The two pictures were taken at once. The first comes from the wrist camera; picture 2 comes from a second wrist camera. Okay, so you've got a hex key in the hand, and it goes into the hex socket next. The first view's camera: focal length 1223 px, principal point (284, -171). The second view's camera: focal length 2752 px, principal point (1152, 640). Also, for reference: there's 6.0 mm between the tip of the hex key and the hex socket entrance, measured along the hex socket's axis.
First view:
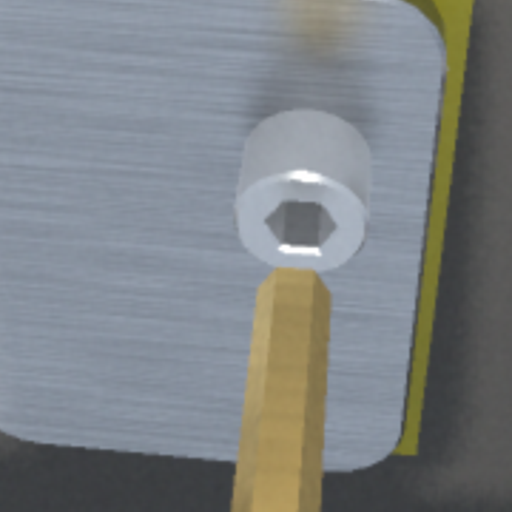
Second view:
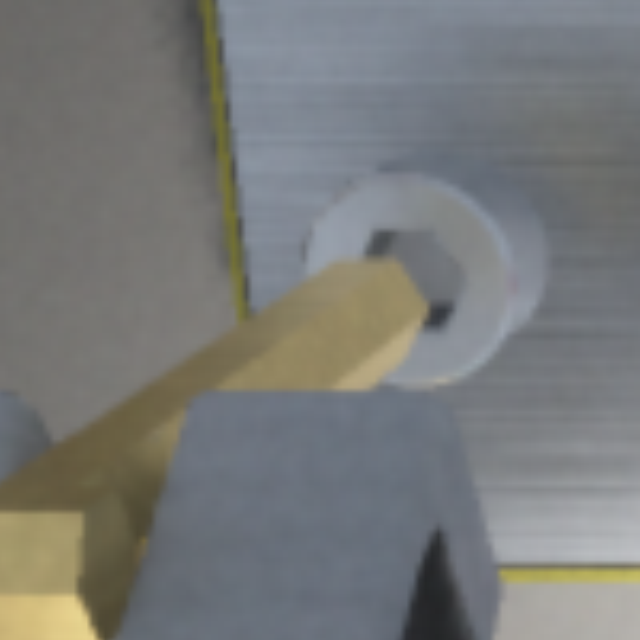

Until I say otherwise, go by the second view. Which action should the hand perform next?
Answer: It's lined up and straight, so guide it straight in.
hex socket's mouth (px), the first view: (300, 227)
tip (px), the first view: (294, 287)
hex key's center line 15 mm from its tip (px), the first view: (279, 473)
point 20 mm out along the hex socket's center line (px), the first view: (278, 458)
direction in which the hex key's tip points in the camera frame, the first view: [0.08, -0.47, 0.88]
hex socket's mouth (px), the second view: (406, 282)
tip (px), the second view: (373, 307)
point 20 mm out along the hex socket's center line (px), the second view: (285, 375)
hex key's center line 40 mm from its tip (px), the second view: (47, 552)
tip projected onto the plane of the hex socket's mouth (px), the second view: (406, 282)
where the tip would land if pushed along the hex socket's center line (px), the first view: (300, 227)
